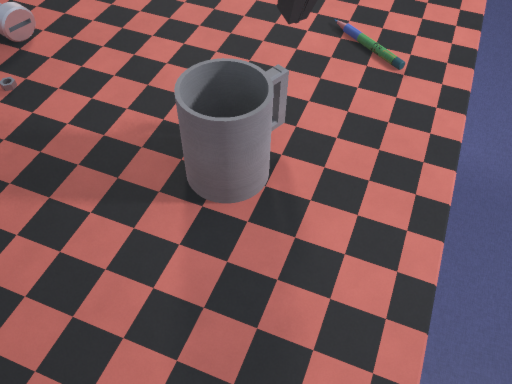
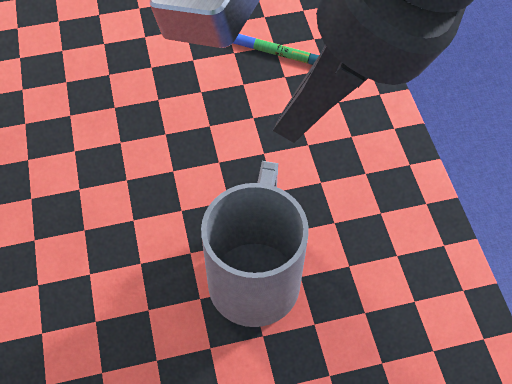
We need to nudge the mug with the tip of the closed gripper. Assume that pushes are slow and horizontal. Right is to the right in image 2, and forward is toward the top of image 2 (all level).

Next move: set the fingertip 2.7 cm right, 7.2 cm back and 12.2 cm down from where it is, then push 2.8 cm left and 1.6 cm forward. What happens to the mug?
It slides along with almost no turn.
